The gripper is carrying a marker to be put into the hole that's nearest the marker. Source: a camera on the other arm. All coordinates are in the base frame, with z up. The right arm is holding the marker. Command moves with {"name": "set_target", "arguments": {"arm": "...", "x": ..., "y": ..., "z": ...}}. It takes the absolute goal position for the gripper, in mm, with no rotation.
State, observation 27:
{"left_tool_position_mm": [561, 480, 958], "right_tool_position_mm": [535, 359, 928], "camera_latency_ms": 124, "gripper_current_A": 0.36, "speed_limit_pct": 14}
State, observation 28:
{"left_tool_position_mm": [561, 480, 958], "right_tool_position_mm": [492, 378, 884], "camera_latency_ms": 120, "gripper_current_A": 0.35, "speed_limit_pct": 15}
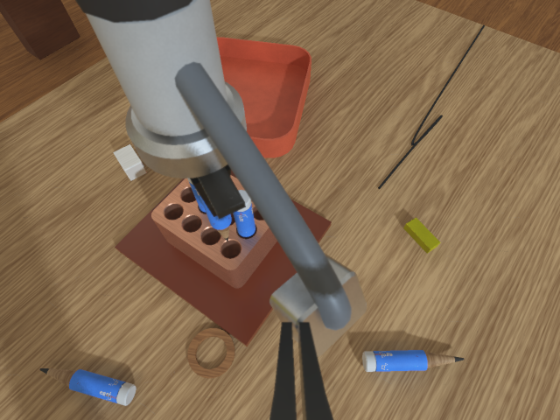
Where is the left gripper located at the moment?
[561, 480, 958]

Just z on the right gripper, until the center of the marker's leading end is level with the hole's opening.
{"name": "set_target", "arguments": {"arm": "right", "x": 492, "y": 378, "z": 867}}

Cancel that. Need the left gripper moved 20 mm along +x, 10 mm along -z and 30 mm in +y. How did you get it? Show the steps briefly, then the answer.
Now at [561, 480, 958]
Move by [20, 30, -10]
x: 561 + 20 = 581
y: 480 + 30 = 510
z: 958 - 10 = 948
So: {"name": "set_target", "arguments": {"arm": "left", "x": 581, "y": 510, "z": 948}}

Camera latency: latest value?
120 ms

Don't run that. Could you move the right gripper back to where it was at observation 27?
{"name": "set_target", "arguments": {"arm": "right", "x": 535, "y": 359, "z": 928}}
